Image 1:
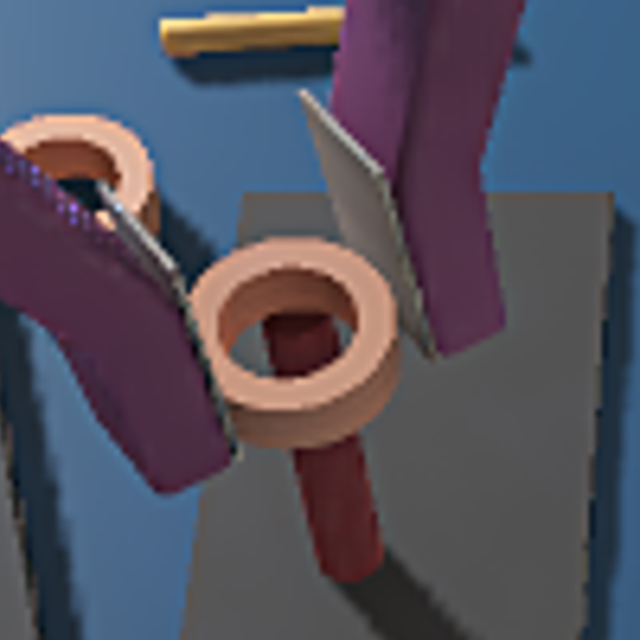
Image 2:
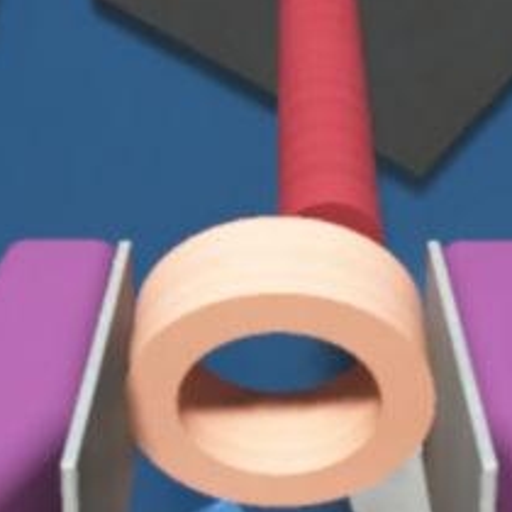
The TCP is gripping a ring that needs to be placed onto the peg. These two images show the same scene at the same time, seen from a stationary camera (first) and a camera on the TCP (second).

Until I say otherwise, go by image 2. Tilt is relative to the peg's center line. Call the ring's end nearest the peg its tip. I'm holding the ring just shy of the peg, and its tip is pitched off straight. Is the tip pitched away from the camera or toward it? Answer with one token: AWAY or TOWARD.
TOWARD
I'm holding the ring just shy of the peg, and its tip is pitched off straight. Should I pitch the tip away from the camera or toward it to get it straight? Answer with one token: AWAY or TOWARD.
AWAY
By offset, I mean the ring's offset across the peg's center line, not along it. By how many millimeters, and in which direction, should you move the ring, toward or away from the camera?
8 mm toward the camera
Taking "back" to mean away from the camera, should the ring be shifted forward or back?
forward
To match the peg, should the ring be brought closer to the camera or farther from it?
Closer
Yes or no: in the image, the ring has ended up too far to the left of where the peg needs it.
Yes
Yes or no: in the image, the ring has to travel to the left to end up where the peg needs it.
No
